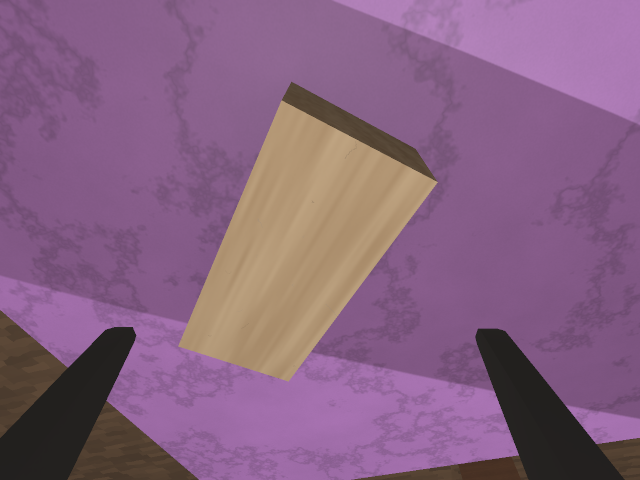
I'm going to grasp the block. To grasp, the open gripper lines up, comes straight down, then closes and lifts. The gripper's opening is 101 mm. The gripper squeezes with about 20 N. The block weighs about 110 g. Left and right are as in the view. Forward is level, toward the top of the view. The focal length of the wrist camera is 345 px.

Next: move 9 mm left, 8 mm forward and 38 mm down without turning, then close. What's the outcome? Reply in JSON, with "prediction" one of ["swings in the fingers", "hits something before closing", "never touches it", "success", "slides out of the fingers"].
{"prediction": "success"}
